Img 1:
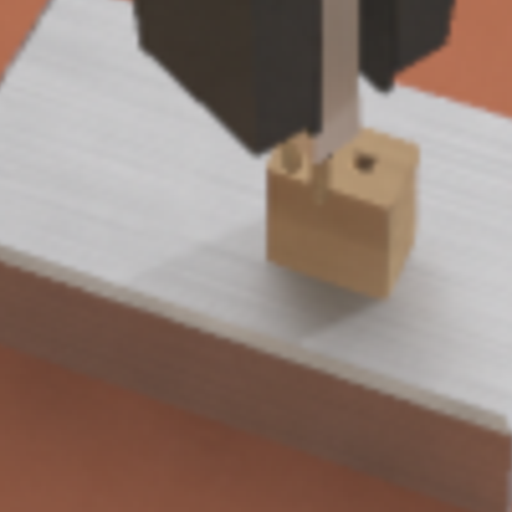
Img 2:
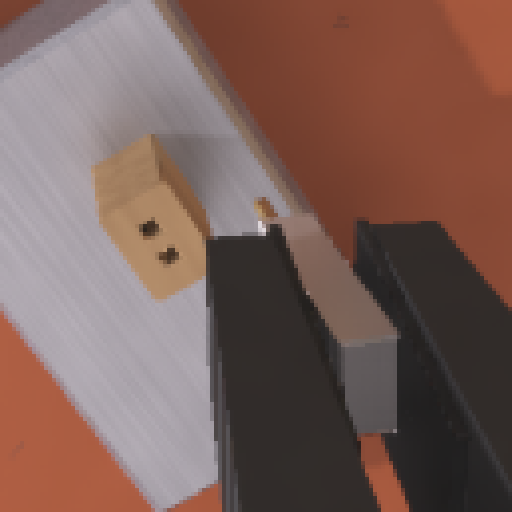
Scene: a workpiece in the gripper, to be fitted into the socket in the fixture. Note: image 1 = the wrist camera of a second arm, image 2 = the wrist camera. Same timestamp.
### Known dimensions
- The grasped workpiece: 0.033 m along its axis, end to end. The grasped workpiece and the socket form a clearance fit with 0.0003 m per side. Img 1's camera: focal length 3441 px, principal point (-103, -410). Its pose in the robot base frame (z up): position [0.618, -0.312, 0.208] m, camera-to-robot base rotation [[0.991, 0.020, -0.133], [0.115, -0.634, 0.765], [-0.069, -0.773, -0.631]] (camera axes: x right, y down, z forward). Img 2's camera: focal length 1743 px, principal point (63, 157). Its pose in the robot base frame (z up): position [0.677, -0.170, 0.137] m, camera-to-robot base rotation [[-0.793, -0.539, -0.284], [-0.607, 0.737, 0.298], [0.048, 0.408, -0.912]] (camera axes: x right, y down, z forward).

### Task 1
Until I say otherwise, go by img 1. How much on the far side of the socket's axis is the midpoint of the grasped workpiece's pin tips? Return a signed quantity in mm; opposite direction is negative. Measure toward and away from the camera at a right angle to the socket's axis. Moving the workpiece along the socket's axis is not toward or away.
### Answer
-9.7
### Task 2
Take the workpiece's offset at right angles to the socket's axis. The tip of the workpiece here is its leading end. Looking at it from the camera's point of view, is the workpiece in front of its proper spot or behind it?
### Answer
front
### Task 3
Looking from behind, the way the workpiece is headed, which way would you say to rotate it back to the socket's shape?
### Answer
Counterclockwise.
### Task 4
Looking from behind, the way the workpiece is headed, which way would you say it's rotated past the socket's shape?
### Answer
Clockwise.
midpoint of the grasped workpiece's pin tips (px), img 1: (306, 182)
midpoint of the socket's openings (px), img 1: (342, 156)
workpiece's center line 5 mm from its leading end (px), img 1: (305, 146)
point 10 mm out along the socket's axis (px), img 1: (344, 73)
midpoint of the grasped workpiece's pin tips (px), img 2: (261, 221)
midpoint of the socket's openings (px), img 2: (160, 243)
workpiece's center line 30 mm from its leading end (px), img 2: (357, 367)
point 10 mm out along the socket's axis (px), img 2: (171, 293)
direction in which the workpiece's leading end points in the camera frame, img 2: [-0.13, -0.33, 0.93]
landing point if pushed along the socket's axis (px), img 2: (248, 185)
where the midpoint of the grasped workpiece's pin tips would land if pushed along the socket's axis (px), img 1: (305, 246)
